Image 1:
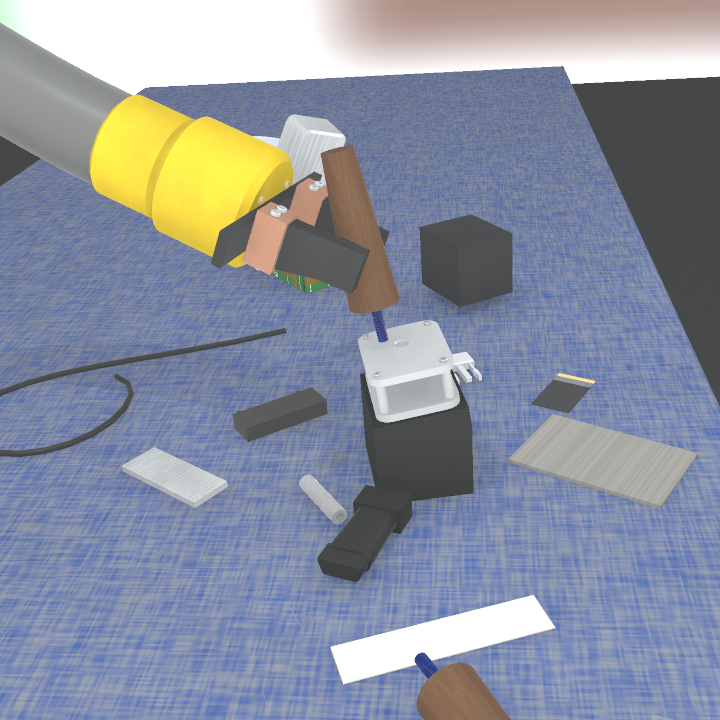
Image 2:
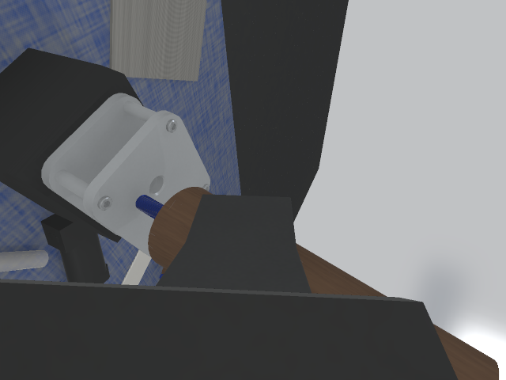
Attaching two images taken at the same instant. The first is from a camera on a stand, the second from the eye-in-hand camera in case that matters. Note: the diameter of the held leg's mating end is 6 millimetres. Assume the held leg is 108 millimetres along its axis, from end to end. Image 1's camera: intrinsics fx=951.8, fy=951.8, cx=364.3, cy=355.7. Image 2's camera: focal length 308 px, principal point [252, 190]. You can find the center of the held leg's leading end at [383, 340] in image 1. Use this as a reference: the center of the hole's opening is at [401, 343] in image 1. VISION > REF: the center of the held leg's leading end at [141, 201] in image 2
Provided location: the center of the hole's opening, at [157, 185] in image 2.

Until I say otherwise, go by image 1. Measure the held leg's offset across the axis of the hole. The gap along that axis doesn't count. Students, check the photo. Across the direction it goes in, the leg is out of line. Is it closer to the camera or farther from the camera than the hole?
Farther
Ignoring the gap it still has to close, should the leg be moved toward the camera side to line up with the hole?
Yes
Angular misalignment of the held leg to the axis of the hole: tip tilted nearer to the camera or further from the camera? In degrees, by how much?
7° nearer
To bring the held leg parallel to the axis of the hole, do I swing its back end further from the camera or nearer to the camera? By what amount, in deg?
7° nearer
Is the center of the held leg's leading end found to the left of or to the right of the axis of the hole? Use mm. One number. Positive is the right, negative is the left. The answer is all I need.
-9
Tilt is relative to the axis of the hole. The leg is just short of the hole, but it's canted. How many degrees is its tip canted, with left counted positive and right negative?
-2°
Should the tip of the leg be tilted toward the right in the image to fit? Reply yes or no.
no
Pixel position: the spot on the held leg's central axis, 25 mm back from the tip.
[373, 298]
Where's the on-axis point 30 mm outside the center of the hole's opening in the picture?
[392, 294]
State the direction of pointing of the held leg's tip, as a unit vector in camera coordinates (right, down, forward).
[0.23, 0.91, 0.34]
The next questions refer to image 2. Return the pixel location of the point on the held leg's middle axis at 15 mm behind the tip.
[169, 218]
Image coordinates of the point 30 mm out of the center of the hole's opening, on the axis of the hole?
[219, 218]
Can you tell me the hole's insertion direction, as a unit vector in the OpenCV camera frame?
[-0.85, -0.40, 0.35]
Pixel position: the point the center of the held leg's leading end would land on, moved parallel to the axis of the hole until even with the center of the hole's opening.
[137, 199]
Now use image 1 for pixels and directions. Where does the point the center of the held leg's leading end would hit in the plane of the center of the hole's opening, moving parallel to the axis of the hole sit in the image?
[384, 343]
